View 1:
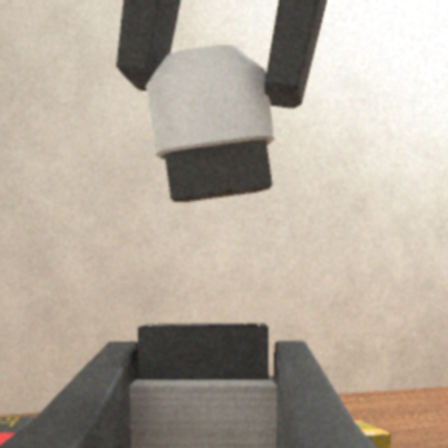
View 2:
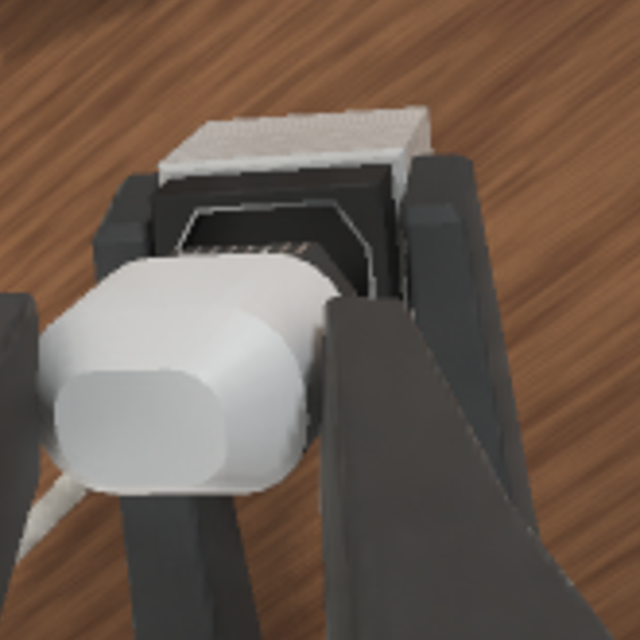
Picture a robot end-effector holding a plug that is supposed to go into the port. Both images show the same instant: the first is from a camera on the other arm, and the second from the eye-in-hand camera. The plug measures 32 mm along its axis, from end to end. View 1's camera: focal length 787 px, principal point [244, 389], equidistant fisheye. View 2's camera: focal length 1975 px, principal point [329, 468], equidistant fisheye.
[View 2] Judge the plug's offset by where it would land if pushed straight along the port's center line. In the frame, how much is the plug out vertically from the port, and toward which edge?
2.9 mm, toward the top edge
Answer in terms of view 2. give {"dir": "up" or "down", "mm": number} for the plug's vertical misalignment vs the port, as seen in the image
{"dir": "up", "mm": 2.9}
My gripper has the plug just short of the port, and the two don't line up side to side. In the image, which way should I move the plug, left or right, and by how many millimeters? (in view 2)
Left, 3.2 mm
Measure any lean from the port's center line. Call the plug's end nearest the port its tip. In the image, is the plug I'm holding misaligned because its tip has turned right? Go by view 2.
Yes
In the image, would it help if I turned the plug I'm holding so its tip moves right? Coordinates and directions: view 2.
No
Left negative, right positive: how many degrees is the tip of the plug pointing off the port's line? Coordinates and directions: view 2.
7°
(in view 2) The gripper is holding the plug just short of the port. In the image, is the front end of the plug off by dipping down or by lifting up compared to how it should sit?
up
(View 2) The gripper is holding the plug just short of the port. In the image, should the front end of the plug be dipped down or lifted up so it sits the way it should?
down
